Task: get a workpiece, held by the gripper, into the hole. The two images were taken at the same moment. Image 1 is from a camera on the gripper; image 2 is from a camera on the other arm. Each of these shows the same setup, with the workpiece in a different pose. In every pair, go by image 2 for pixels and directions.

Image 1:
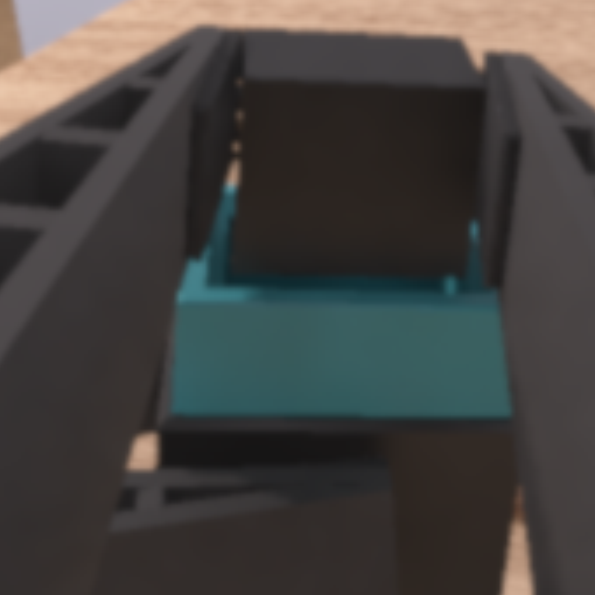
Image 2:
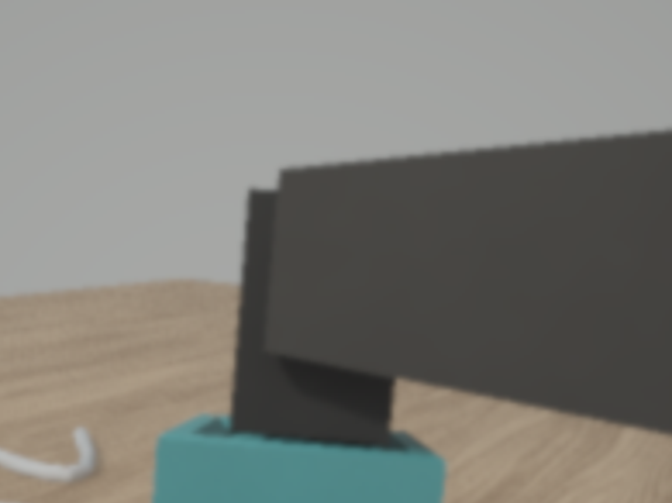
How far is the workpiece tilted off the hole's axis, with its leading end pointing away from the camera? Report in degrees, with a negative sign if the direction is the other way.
0

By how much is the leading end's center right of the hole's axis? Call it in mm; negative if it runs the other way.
0.6

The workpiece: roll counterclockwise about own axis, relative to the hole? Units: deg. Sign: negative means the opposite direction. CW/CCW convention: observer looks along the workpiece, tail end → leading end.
0

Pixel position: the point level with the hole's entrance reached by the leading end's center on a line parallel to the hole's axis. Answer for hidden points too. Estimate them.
(308, 432)

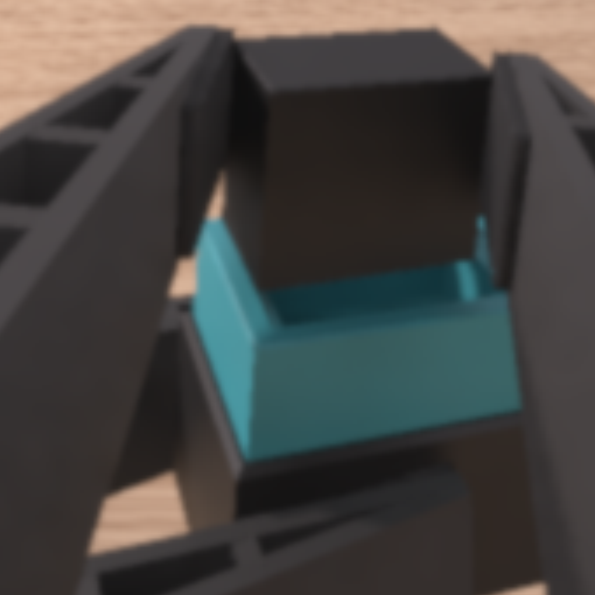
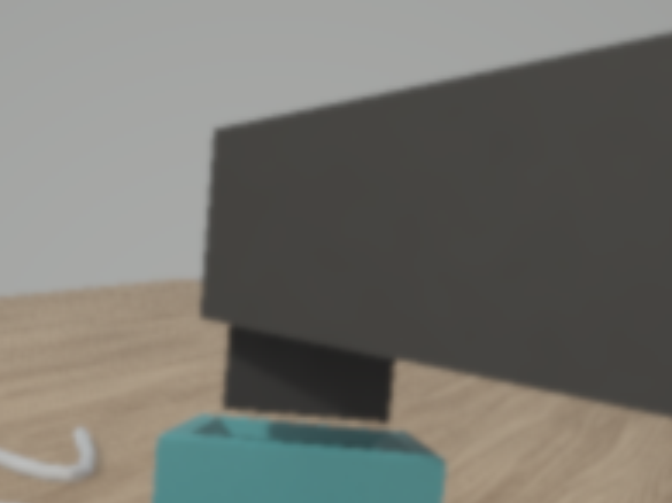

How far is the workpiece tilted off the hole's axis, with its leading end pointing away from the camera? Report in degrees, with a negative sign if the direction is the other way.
0

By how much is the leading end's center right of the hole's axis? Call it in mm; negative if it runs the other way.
-0.1

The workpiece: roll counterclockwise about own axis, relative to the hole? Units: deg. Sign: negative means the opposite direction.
1

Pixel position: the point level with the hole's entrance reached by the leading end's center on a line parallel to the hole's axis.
(301, 434)

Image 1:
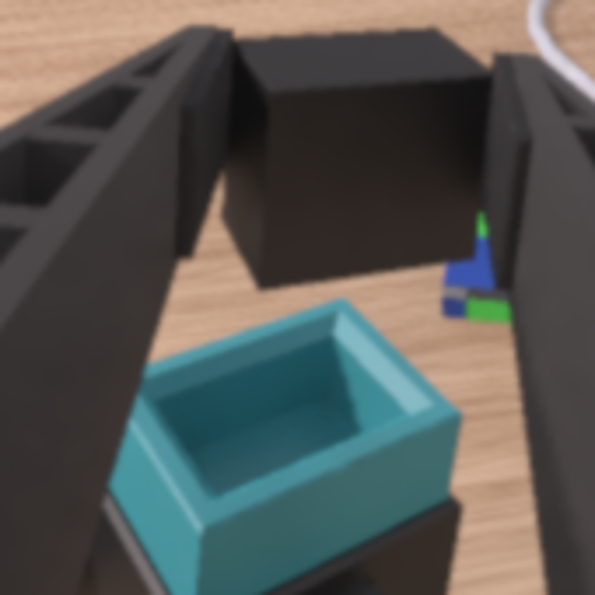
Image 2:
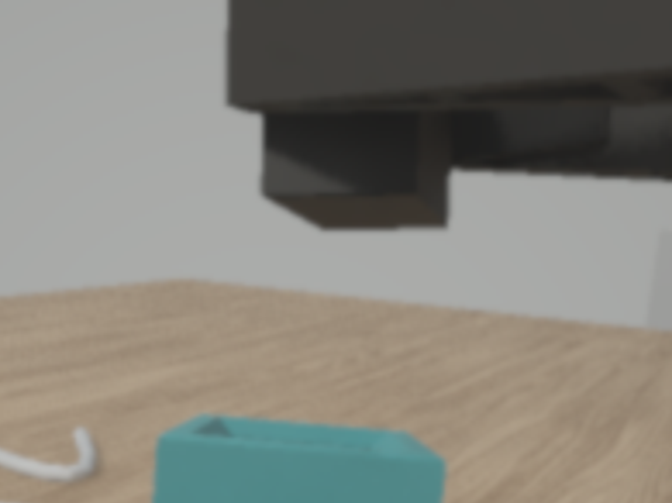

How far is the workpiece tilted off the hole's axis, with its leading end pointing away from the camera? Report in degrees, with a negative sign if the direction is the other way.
0

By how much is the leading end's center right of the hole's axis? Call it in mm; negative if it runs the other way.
4.4

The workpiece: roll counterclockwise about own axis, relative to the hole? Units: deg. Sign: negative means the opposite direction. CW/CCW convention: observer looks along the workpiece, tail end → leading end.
-14

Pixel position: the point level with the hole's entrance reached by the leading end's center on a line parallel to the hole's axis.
(343, 433)
